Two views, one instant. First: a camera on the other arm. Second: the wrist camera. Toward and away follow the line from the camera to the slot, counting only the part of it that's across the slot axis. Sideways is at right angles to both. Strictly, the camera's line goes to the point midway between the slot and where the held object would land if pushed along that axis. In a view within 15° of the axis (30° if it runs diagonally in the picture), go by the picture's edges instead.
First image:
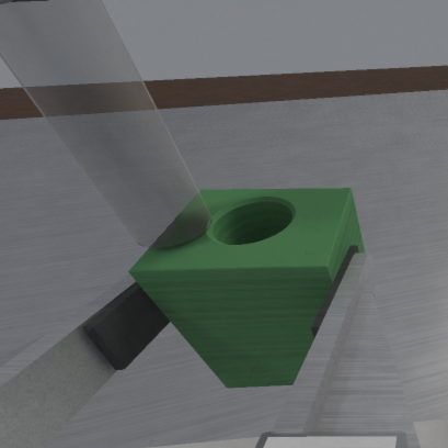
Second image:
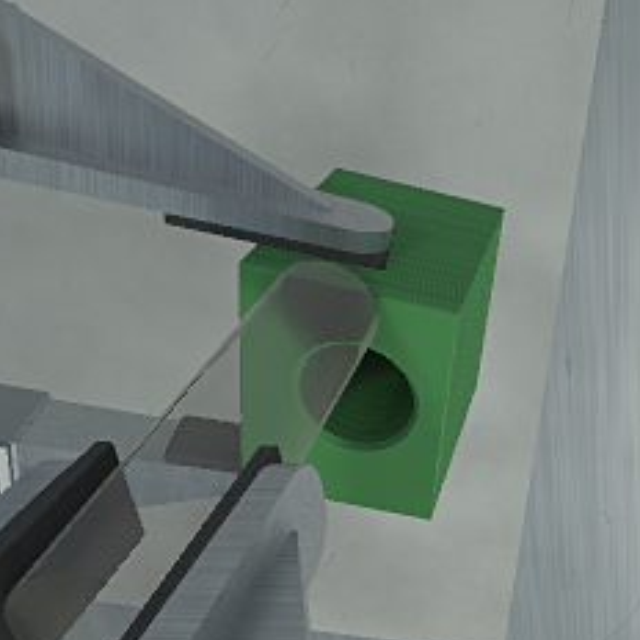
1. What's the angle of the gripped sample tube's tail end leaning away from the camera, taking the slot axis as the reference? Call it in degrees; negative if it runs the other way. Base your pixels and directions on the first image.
-1.4
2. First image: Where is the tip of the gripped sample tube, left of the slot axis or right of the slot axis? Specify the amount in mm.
13.0 mm left
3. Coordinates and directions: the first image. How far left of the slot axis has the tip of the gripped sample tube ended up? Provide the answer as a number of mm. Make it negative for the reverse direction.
13.0
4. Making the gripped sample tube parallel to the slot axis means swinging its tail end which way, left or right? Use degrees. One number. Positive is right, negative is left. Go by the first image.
-1.4
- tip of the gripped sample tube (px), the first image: [176, 230]
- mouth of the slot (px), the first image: [252, 218]
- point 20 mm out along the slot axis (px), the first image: [209, 124]
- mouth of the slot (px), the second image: [354, 398]
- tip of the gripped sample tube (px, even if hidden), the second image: [328, 305]
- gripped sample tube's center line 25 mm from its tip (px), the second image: [255, 410]
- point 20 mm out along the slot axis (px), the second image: [308, 482]
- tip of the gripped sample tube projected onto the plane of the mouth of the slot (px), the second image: [329, 304]
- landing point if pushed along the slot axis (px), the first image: [177, 231]
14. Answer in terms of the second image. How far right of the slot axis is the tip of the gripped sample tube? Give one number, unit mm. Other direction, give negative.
-8.9
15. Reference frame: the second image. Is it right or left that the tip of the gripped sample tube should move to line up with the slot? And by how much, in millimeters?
8.9 mm right
